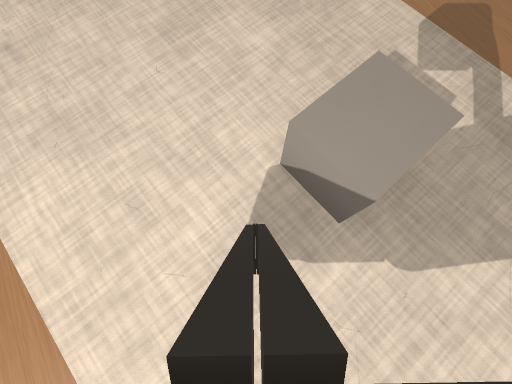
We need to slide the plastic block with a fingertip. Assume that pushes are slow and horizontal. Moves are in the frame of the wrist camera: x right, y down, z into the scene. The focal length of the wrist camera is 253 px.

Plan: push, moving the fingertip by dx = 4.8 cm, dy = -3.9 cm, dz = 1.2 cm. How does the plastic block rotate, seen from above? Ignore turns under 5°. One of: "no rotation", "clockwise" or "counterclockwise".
no rotation

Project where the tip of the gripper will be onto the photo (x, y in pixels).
(325, 175)
